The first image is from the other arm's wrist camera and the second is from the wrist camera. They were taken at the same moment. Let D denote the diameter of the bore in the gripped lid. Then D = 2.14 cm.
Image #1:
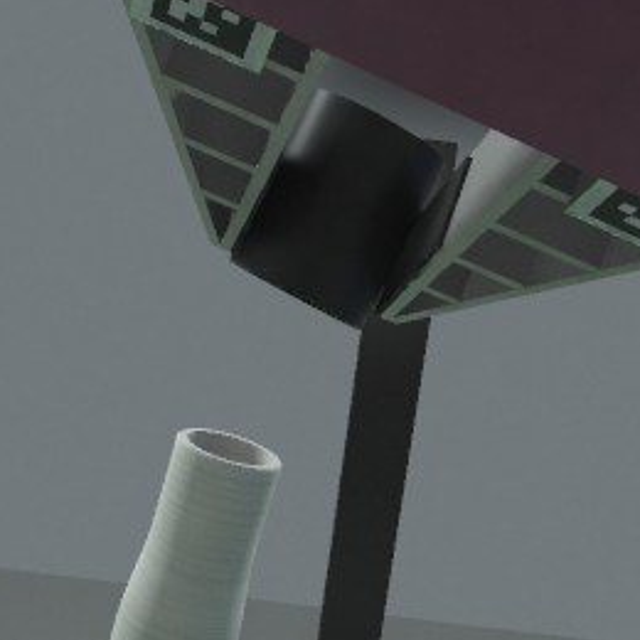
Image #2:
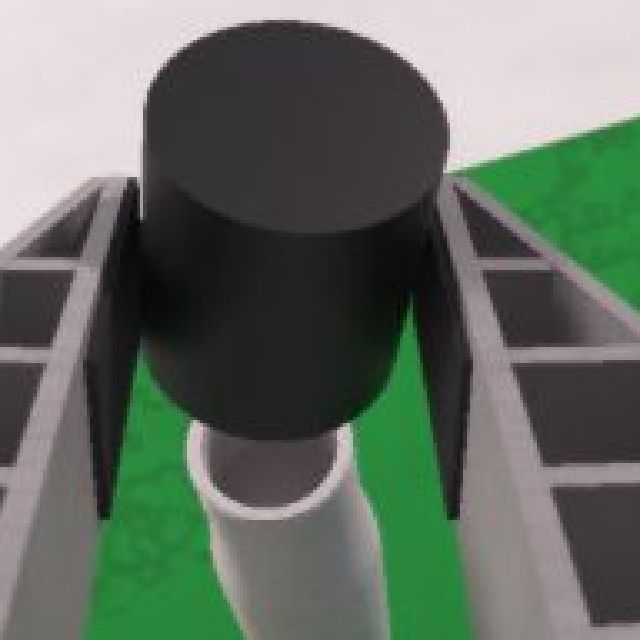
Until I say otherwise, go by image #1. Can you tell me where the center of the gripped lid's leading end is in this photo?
[294, 295]
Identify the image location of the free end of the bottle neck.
[230, 448]
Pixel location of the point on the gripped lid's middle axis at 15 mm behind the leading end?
[336, 213]
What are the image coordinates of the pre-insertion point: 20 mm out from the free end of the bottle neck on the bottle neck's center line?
[262, 341]
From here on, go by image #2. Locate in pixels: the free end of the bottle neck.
[268, 445]
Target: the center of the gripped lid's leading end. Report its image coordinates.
[268, 335]
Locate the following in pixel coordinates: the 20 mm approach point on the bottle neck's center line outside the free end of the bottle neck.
[248, 369]
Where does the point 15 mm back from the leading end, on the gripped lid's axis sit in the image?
[282, 235]
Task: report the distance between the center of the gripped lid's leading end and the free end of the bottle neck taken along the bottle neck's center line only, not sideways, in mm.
29
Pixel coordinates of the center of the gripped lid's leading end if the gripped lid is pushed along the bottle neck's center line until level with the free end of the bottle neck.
[295, 451]
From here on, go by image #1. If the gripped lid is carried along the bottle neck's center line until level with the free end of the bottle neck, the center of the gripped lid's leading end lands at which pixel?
[246, 454]
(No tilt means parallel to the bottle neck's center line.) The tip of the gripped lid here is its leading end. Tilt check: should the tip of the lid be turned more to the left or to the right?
right
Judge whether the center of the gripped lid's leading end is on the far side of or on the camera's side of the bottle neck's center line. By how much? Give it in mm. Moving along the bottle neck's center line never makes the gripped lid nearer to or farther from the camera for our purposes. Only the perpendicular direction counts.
1 mm to the camera's side
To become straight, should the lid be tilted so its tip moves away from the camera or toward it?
It should be tilted so its tip moves away from the camera.
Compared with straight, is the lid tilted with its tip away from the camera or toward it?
It's tilted with its tip toward the camera.
